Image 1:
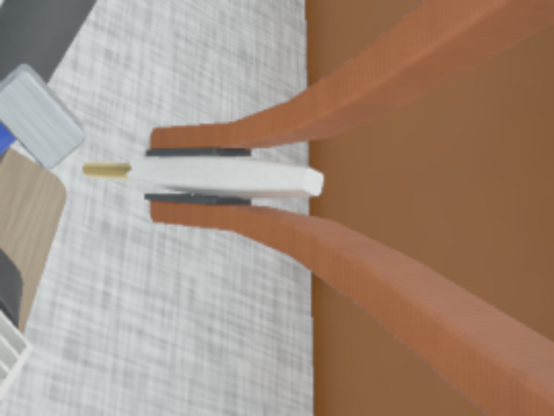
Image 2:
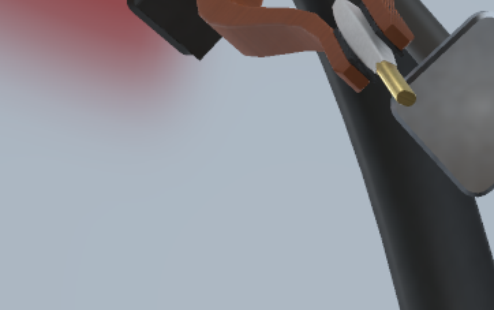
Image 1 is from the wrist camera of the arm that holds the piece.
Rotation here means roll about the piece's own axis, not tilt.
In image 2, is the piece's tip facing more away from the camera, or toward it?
Toward

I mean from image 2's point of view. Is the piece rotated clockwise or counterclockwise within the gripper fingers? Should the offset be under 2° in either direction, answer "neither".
Counterclockwise
